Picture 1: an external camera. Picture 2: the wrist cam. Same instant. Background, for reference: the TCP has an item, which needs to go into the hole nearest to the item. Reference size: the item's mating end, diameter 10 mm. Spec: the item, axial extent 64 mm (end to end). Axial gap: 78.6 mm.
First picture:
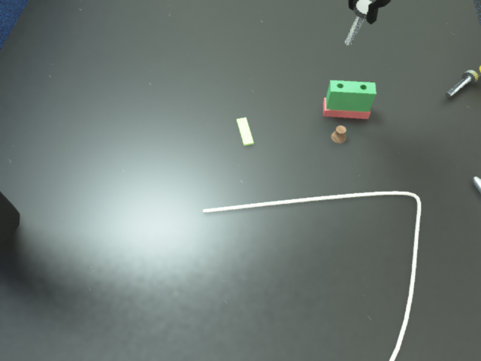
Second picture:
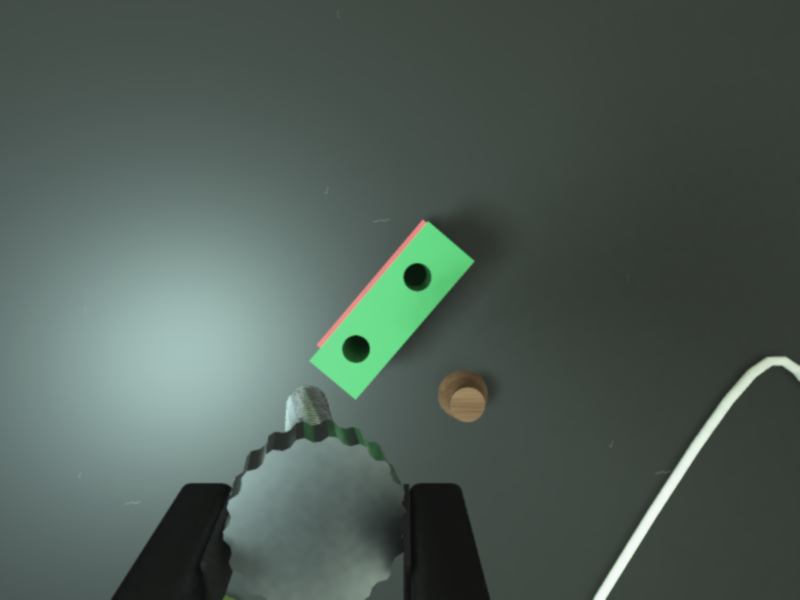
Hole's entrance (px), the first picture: (340, 85)
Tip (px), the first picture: (348, 42)
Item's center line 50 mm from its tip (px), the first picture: (361, 15)
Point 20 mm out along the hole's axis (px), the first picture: (342, 76)
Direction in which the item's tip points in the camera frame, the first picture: [-0.09, 0.38, 0.92]
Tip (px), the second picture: (307, 405)
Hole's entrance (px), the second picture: (356, 349)
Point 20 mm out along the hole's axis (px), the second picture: (351, 358)
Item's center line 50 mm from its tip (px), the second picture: (315, 485)
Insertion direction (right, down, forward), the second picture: [0.00, -0.07, 1.00]
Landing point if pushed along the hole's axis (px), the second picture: (340, 352)
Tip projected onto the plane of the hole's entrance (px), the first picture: (337, 83)

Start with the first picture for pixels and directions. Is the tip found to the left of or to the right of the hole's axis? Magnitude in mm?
Left, 5.2 mm

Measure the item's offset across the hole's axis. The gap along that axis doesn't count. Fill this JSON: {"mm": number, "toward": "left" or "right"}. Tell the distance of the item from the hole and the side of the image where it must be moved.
{"mm": 5.2, "toward": "right"}

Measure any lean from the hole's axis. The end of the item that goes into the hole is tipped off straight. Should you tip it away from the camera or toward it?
toward

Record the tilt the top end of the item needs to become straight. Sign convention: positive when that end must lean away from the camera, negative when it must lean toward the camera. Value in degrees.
6.1°

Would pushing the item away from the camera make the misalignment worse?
Yes

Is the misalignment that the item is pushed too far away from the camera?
Yes
